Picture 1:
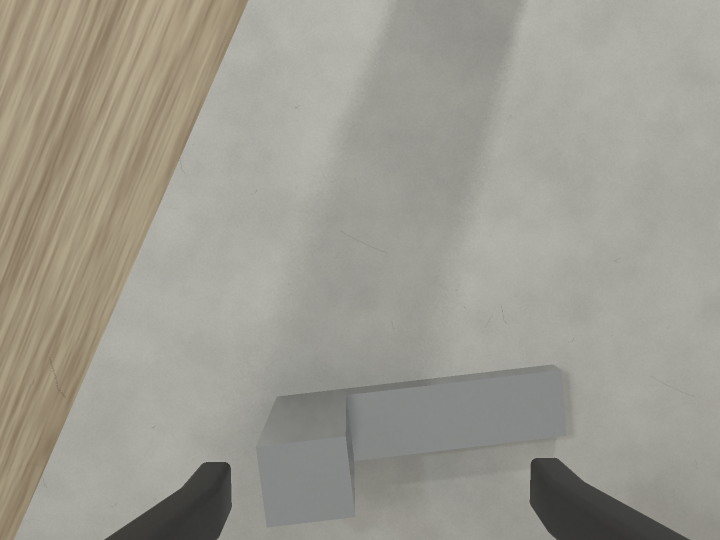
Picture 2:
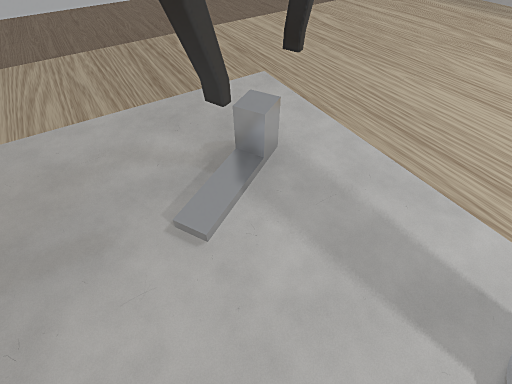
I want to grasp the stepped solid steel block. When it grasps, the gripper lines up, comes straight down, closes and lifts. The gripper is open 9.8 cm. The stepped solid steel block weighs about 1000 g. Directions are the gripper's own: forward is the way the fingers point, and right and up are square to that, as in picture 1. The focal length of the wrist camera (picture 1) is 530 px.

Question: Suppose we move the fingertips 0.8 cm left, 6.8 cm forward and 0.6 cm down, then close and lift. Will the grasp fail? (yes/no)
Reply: no

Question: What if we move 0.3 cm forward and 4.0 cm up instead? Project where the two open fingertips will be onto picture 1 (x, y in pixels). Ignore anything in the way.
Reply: (230, 364) and (530, 361)

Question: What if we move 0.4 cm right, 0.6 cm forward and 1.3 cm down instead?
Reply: (247, 515) and (534, 511)

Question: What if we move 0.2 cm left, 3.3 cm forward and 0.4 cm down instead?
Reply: (245, 455) and (497, 452)

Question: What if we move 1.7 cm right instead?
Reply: (282, 486) and (580, 482)

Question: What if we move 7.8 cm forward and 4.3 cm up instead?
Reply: (266, 314) and (475, 312)

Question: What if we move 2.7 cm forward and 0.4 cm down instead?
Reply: (247, 462) and (505, 458)

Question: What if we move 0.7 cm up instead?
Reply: (231, 467) and (531, 463)

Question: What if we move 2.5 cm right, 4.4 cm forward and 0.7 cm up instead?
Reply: (316, 416) and (554, 414)
